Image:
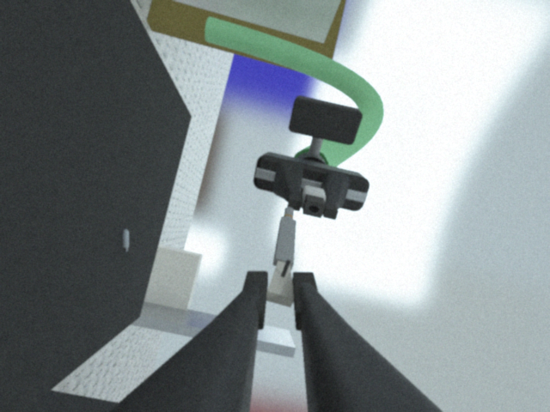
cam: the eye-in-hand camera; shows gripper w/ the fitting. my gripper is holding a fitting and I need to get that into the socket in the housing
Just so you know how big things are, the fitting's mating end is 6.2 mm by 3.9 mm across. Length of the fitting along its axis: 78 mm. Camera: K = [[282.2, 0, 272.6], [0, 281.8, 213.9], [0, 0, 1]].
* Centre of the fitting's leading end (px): [289, 209]
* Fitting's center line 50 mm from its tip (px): [284, 256]
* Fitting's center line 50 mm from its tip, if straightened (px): [283, 238]
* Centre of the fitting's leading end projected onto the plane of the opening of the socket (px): [289, 208]

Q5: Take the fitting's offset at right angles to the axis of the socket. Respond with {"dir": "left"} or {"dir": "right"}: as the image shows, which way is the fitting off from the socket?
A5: {"dir": "left"}

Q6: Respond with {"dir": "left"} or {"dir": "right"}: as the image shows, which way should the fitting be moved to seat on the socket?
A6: {"dir": "right"}

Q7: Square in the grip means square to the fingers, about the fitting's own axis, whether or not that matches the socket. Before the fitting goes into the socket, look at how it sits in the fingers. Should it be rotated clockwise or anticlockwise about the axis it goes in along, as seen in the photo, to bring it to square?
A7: It should be rotated anticlockwise.

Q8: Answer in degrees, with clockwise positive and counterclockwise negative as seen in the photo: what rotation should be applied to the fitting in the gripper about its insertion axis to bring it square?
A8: -15°

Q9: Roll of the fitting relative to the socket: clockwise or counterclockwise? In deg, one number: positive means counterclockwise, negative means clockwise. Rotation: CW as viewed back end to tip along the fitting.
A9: -4

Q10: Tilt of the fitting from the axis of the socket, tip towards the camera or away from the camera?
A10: Towards

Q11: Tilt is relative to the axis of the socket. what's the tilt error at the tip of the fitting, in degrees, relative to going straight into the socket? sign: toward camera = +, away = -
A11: +11°
